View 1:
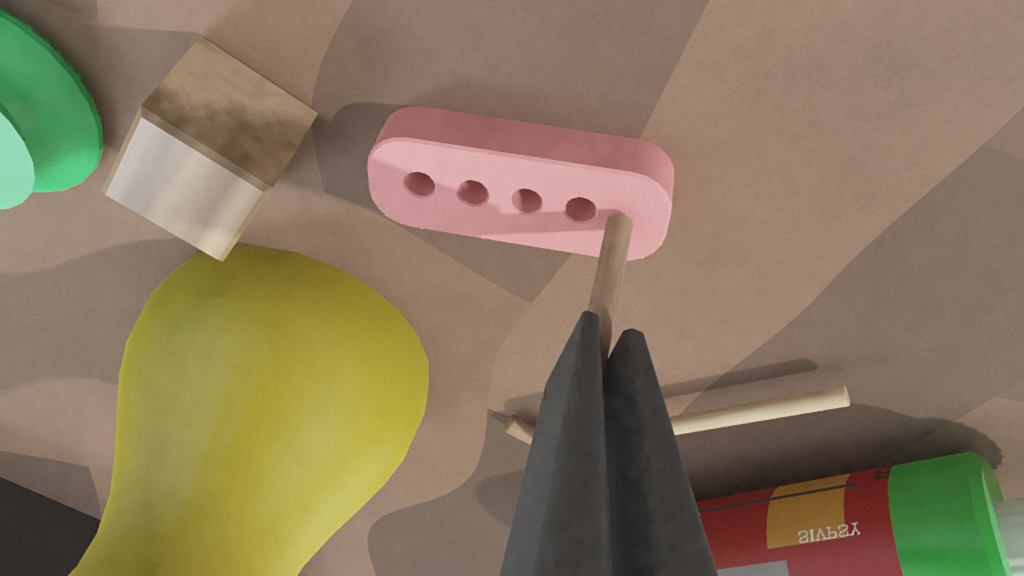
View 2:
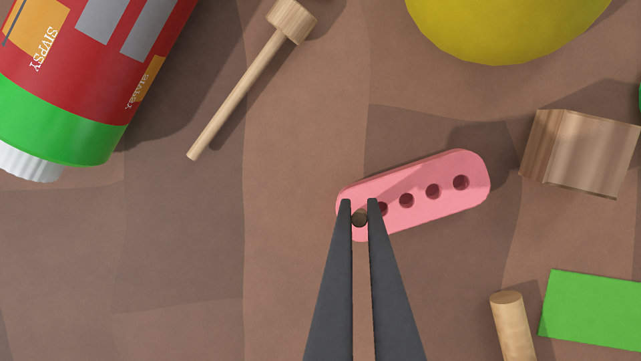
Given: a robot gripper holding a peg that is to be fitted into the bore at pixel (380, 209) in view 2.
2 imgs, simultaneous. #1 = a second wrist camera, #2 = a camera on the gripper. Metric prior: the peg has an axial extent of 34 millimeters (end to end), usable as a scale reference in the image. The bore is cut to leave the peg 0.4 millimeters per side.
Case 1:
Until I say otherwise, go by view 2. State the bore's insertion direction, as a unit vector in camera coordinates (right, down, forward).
[0.08, -0.15, 0.99]

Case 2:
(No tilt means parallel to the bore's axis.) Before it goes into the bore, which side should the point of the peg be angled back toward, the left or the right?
It should be angled back toward the left.

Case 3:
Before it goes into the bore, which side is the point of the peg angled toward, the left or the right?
It's angled toward the right.

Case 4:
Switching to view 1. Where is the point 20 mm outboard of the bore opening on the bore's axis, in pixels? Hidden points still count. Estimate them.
[563, 293]

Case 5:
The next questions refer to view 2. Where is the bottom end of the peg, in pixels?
[360, 214]

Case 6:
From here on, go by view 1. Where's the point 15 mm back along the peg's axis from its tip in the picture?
[605, 292]

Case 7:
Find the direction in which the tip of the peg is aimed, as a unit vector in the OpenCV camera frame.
[0.22, -0.80, 0.55]

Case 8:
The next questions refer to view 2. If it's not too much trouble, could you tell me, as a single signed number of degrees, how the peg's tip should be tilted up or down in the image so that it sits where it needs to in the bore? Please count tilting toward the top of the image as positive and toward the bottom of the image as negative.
+10°

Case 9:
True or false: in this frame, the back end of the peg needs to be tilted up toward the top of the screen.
False

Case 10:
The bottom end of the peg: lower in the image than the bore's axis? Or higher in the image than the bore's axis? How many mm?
Lower, 2 mm

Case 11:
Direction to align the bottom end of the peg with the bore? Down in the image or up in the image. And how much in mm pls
Up, 2 mm

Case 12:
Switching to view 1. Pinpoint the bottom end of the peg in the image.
[620, 221]

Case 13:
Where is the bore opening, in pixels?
[580, 210]

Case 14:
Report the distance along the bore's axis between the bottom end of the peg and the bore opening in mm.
0 mm

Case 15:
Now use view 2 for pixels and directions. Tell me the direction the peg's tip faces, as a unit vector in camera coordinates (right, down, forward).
[0.10, 0.03, 0.99]

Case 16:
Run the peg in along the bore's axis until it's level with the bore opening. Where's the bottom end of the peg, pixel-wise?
[360, 214]

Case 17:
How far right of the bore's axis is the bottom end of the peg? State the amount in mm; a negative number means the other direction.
-7

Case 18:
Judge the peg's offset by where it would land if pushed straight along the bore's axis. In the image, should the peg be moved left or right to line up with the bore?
Right

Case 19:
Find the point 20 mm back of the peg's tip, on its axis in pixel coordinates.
[360, 217]

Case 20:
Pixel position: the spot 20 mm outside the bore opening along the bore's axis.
[384, 222]

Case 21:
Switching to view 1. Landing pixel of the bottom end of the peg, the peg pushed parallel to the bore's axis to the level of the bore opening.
[620, 219]

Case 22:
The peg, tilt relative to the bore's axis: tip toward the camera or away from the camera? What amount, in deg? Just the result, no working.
Toward, 10°

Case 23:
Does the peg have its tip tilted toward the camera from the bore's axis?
Yes

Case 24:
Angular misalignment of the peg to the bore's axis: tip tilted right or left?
Right
